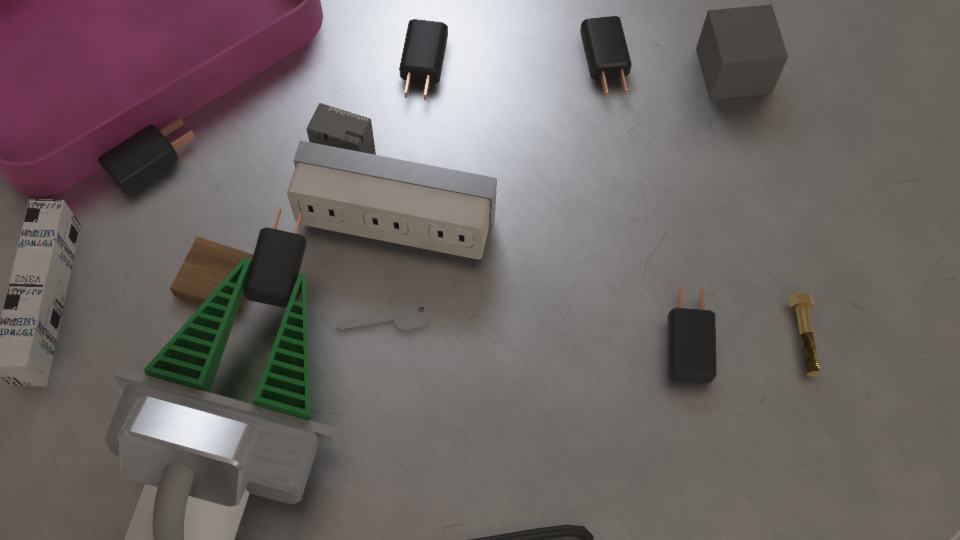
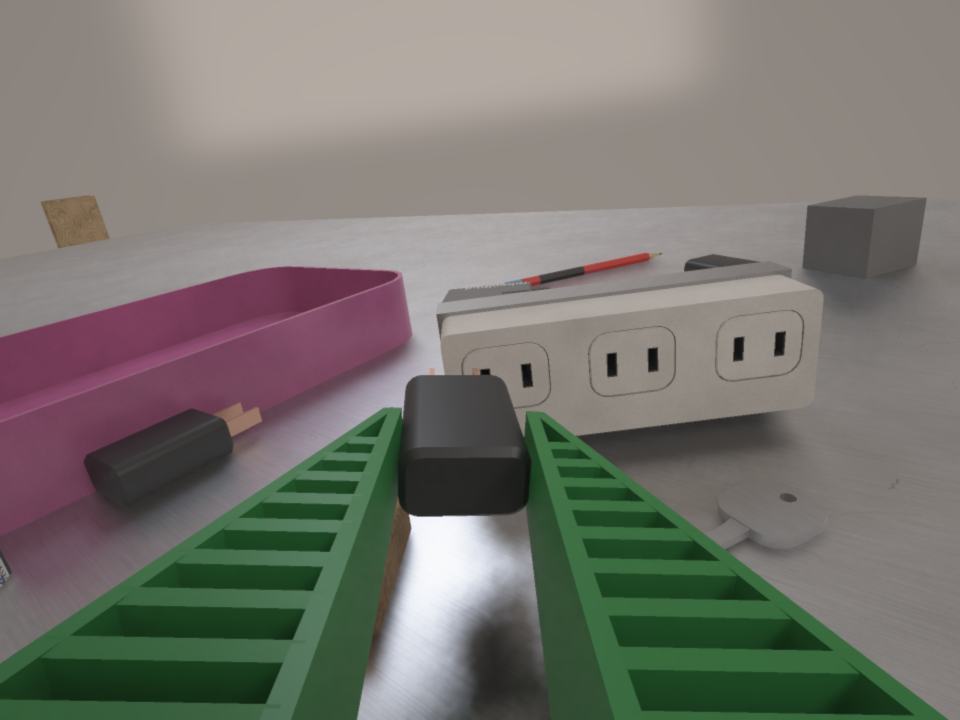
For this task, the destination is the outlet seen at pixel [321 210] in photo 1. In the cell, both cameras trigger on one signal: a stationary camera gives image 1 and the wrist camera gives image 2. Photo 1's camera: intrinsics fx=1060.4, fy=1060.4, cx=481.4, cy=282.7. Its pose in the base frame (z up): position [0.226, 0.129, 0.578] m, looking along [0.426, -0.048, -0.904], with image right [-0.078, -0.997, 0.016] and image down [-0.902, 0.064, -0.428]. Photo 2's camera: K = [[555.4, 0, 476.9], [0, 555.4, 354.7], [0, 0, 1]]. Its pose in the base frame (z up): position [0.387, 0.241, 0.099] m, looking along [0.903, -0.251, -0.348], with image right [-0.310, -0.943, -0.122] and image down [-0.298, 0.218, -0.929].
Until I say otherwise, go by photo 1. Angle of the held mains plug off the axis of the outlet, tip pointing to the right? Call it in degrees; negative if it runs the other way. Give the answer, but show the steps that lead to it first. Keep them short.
Tip at (290, 211)
50 mm back along its center line: (269, 288)
If it were straight, that would be at (265, 287)
The difference has a component of 4.7 px to the right
At about 1.81 px/mm, that's 4.7 / 1.81 = 2.6 mm
Its back end leans asin(2.6 / 50) = 3° that way, so its tip points to the left
Answer: -3
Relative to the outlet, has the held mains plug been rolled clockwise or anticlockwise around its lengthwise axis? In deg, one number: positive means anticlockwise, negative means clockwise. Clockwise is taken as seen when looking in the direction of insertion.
-9
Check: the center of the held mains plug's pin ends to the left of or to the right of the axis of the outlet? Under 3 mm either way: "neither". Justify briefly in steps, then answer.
Tip at (290, 211), outlet at (321, 210)
Gap along the axis ≈ 6.9 mm
Pushed straight in, it lands at (293, 201)
Its miss has a component of 28.9 px to the left
Scale that way ≈ 1.73 px/mm
Offset = 28.9 / 1.73 = 16.7 mm
Answer: left
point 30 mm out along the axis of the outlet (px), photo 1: (307, 255)
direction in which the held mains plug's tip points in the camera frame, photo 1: [0.15, -0.89, 0.42]
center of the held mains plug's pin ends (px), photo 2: (453, 377)
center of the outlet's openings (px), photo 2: (506, 378)
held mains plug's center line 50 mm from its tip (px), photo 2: (463, 467)
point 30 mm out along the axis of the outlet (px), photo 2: (515, 422)
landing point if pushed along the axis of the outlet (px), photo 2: (453, 368)
